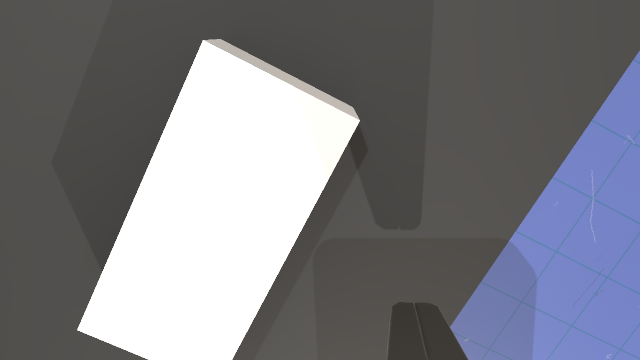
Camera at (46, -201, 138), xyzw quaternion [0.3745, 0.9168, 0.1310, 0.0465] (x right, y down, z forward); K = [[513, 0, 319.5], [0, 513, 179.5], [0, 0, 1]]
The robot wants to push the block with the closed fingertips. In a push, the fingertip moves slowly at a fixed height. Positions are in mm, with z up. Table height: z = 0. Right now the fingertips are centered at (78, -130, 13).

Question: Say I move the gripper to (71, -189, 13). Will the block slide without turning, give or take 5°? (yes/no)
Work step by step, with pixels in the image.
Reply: The push goes from (413, 308) to (276, 140).
In the image, it goes mostly up.
The center of mass is at (218, 215).
The push's line passes right of the center of mass.
Pushing up, right of the center of mass, turns it counterclockwise.
Answer: no
